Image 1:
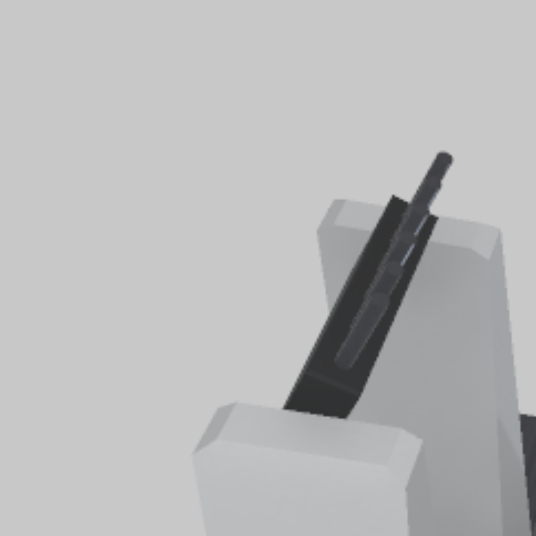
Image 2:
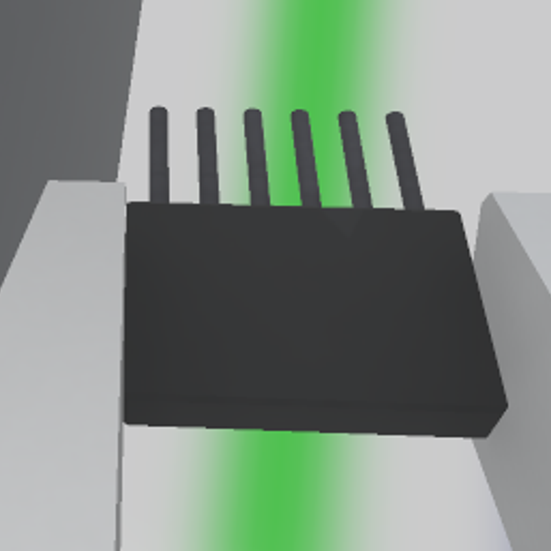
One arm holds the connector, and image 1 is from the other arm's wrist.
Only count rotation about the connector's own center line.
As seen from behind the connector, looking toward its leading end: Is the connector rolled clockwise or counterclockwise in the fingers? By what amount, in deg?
0°

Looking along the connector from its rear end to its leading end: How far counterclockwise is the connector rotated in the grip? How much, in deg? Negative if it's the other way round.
0
